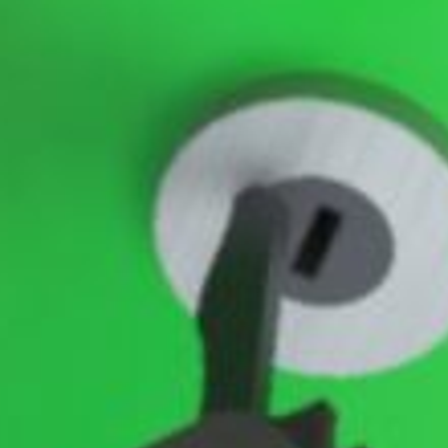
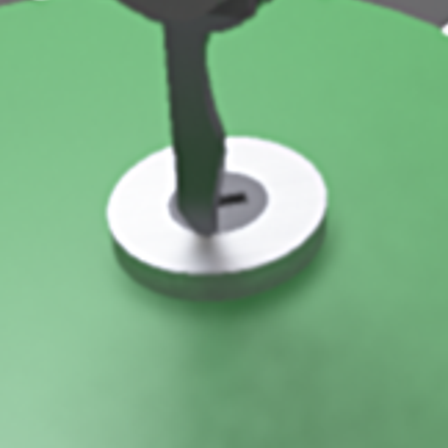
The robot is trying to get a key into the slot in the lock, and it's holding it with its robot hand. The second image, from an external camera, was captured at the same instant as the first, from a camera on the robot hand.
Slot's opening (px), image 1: (317, 242)
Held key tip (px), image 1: (251, 196)
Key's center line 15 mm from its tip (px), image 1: (234, 321)
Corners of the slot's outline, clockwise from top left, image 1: (319, 203), (346, 214), (315, 280), (288, 270)
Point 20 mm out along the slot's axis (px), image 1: (270, 405)
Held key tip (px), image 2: (206, 232)
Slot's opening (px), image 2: (218, 202)
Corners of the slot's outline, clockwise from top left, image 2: (187, 201), (245, 191), (248, 203), (190, 212)
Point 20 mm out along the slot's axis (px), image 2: (210, 70)
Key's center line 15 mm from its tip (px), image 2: (199, 124)
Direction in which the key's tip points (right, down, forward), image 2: [0.00, 0.94, 0.34]
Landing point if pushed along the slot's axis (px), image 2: (207, 236)
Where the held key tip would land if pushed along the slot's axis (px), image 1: (253, 191)
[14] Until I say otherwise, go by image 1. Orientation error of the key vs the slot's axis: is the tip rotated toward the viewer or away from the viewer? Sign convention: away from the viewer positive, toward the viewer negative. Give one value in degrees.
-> -1
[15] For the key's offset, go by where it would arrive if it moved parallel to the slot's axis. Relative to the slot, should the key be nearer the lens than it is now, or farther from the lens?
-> Farther
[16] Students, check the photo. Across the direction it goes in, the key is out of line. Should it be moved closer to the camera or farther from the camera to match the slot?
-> Farther
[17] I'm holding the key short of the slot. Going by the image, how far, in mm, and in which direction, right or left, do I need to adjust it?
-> 6 mm, right
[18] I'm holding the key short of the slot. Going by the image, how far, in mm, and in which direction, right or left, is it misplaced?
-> 6 mm, left
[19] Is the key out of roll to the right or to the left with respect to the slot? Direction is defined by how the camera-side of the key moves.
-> Right
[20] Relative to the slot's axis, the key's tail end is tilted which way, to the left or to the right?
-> Right
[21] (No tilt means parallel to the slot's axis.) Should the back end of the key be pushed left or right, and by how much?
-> Left, 7°
